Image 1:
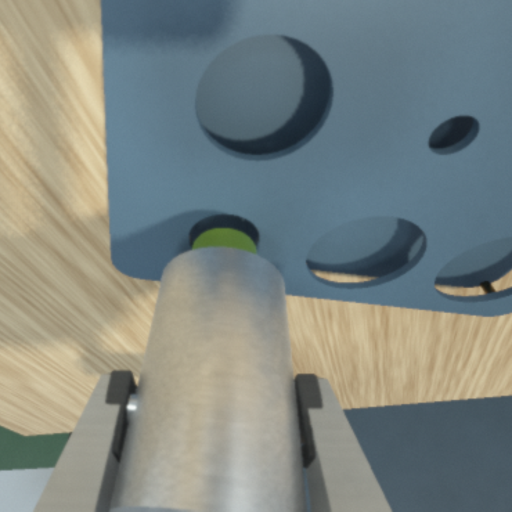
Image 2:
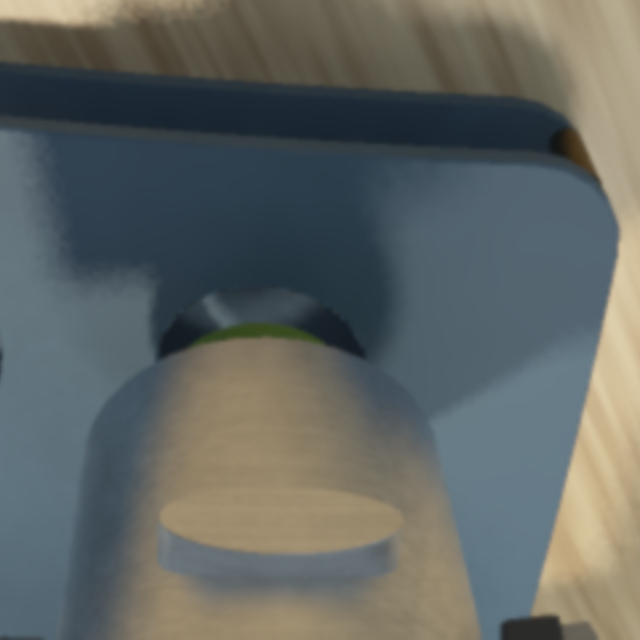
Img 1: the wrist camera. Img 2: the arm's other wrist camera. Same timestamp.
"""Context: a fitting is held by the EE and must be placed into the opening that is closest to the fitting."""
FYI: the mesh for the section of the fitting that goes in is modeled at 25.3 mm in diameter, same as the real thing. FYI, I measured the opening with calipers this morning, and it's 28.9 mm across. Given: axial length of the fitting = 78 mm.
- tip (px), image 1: (224,248)
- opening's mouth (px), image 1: (224,239)
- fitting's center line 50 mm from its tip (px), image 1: (216,387)
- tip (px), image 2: (258,393)
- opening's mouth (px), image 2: (260,372)
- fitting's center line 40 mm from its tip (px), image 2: (266,613)
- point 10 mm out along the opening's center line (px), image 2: (257,418)
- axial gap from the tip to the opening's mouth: 5 mm
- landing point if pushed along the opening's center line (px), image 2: (259,372)
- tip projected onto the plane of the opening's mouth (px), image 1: (224,239)
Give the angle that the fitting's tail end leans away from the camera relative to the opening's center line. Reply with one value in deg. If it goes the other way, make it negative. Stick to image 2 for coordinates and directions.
-1
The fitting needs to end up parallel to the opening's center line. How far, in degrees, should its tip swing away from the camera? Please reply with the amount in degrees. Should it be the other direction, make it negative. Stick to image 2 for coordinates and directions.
-1
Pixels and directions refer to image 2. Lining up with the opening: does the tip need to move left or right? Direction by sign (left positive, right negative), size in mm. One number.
0
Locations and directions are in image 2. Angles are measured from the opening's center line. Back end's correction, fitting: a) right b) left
b
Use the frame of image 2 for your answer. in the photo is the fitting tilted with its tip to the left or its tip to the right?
left
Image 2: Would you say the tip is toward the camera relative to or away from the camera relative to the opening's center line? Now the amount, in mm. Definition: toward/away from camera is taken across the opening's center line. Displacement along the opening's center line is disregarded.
0 mm
